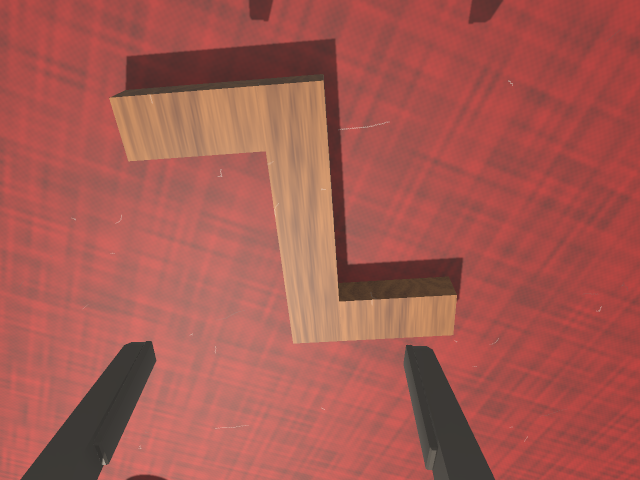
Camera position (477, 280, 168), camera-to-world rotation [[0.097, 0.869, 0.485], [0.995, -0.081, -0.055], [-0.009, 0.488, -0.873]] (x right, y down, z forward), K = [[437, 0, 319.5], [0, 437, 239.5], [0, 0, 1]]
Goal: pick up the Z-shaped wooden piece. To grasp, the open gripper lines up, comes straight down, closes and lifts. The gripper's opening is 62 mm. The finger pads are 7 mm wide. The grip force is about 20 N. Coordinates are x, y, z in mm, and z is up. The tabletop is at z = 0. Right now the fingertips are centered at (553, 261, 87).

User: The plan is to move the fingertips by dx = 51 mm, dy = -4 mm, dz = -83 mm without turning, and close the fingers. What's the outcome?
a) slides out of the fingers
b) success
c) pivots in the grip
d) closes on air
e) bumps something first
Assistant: e
